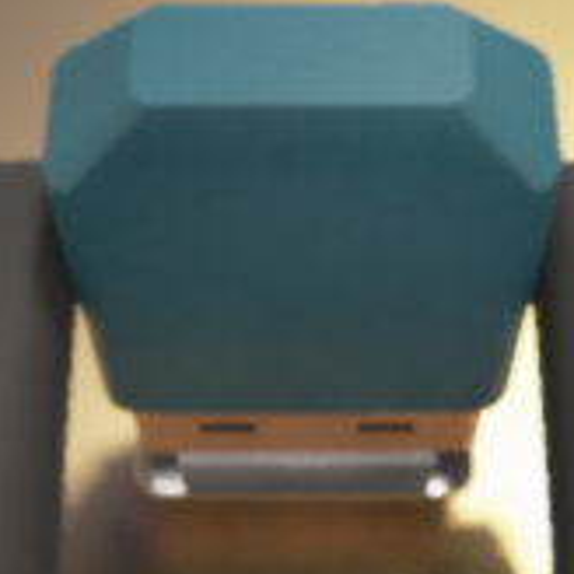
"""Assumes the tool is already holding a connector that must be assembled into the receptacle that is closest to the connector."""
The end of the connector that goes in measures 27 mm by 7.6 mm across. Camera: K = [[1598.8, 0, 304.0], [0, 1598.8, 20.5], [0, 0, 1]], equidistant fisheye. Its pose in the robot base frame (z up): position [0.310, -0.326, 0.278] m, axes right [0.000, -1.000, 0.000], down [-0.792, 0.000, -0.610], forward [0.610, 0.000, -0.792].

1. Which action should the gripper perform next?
It's lined up and straight, so slide it straight in.

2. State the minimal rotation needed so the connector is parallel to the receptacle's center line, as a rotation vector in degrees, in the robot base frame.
[1, 0, 0]

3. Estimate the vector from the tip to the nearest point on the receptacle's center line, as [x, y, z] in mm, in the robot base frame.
[0.0, 0.1, 0.0]

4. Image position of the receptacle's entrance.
[306, 448]

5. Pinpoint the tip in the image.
[307, 410]

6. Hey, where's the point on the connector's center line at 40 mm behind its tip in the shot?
[302, 132]

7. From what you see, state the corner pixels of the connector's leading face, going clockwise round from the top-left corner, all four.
[140, 367], [474, 366], [479, 452], [136, 453]

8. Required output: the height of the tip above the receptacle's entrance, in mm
8 mm

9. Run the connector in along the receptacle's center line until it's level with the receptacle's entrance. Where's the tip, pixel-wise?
[307, 448]
